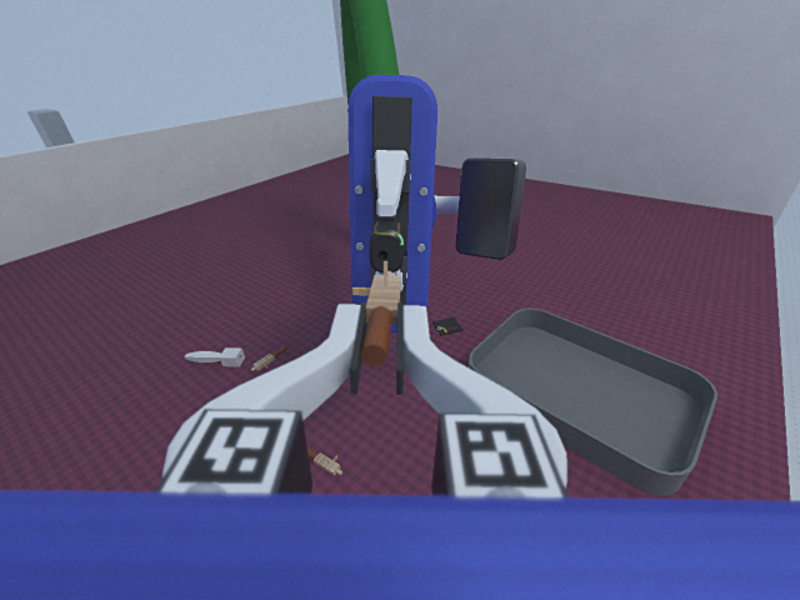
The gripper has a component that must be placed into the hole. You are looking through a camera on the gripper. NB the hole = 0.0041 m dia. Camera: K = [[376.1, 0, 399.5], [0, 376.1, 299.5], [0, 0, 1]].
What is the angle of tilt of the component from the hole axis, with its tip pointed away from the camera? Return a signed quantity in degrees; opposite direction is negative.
2

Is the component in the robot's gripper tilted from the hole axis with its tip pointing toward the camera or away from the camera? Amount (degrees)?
away, 2 degrees

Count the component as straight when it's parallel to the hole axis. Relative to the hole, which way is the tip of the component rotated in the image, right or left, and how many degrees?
Right, 2 degrees

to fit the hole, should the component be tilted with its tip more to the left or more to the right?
left
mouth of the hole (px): (383, 255)
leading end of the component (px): (388, 275)
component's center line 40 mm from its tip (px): (378, 334)
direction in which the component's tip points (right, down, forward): [0.05, -0.45, 0.89]
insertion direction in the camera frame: [0.01, -0.49, 0.87]
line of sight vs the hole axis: 23 degrees
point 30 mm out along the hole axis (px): (378, 289)
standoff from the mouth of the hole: 19 mm
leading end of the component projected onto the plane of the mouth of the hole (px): (390, 255)
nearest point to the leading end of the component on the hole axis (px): (380, 275)
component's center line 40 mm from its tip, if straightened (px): (383, 339)
